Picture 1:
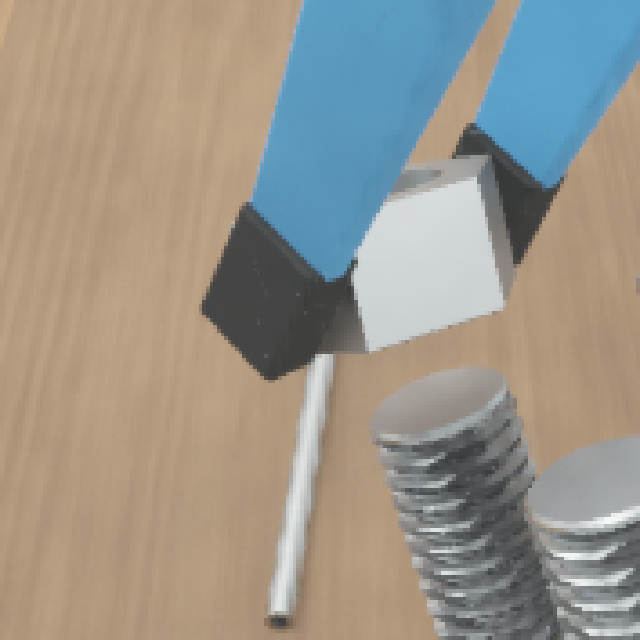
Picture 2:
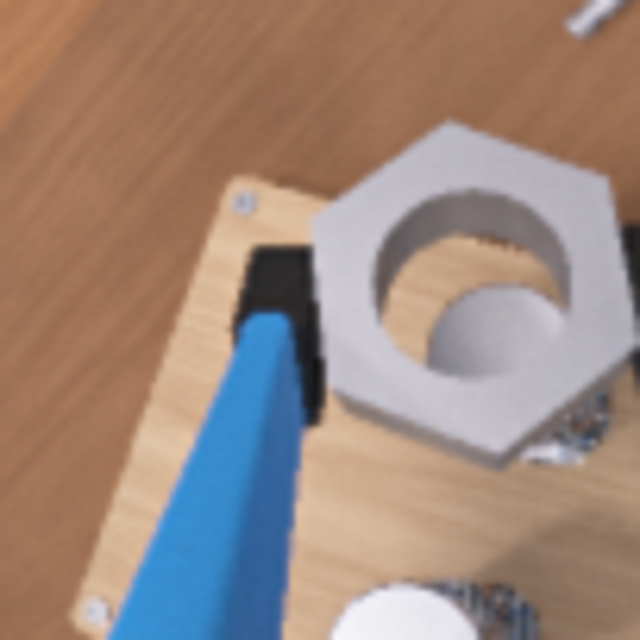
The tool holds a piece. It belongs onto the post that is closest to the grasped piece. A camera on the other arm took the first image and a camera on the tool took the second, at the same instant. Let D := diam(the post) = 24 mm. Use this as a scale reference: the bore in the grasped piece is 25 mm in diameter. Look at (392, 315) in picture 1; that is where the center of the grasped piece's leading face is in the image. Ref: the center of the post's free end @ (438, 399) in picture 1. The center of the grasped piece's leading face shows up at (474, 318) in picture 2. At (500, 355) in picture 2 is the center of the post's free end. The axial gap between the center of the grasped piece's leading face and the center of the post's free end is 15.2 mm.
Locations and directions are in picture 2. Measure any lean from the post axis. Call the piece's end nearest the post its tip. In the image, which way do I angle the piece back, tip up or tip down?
Tip up
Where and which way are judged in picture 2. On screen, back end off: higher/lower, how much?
Higher, 2°
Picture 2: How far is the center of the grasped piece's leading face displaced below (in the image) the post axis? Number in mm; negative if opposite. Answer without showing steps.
-2.8
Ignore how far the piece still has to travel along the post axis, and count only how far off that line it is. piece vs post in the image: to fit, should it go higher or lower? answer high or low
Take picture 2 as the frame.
low
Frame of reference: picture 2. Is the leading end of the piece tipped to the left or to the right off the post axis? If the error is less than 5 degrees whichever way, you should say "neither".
Left
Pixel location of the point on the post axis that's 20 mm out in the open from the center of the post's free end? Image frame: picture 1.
(401, 284)
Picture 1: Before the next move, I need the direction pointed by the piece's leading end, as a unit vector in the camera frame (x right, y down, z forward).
[0.21, 0.98, 0.05]
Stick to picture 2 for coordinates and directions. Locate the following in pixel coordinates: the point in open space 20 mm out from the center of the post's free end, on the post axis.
(478, 332)
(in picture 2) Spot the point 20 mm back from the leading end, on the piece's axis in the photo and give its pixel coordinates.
(471, 283)
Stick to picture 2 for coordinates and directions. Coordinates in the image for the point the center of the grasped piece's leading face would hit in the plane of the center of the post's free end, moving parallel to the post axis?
(491, 337)
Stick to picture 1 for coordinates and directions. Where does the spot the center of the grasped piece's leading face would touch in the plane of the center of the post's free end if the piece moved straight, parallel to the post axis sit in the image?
(420, 402)
